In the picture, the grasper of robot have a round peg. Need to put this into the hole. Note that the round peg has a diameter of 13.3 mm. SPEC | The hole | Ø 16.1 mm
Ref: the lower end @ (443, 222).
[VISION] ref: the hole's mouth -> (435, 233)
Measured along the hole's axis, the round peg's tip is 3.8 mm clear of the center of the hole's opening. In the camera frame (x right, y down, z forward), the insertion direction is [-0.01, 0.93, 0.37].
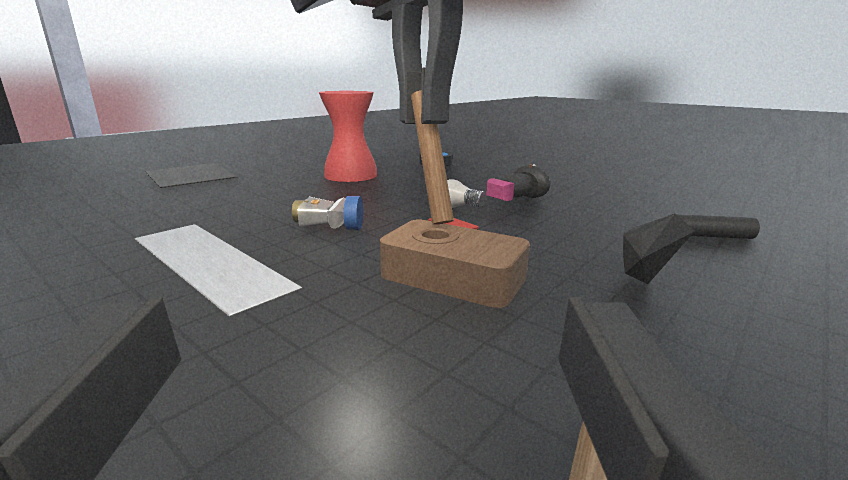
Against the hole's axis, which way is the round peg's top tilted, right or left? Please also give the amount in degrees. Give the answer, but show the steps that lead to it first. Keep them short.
Lower end at (443, 222)
50 mm back along its center line: (429, 142)
If it were straight, that would be at (445, 138)
The difference has a component of 15.9 px left
At about 1.7 px/mm, that's 15.9 / 1.7 = 9.4 mm
Its top leans asin(9.4 / 50) = 11° that way, so its lower end points right
Final answer: left, 11°
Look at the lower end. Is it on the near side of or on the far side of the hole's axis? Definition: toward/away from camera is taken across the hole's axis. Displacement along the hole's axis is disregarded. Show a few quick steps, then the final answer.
Lower end at (443, 222), hole at (435, 233)
Gap along the axis ≈ 3.8 mm
Pushed straight in, it lands at (443, 228)
Its miss has a component of 5.2 px to the far side
Scale that way ≈ 0.58 px/mm
Offset = 5.2 / 0.58 = 9.0 mm
Final answer: far side
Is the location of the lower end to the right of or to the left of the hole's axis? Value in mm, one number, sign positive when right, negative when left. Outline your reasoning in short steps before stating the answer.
Lower end at (443, 222), hole at (435, 233)
Gap along the axis ≈ 3.8 mm
Pushed straight in, it lands at (443, 228)
Its miss has a component of 7.2 px right
Scale that way ≈ 1.67 px/mm
Offset = 7.2 / 1.67 = 4.3 mm
Final answer: 4.3
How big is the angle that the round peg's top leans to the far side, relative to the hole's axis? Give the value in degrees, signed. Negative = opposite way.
26
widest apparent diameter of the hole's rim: 27 px
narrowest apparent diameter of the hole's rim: 10 px
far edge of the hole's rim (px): (435, 228)
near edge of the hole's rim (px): (435, 238)
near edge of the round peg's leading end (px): (442, 221)
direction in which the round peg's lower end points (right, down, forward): [0.16, 0.98, -0.09]
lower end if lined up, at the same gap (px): (435, 227)
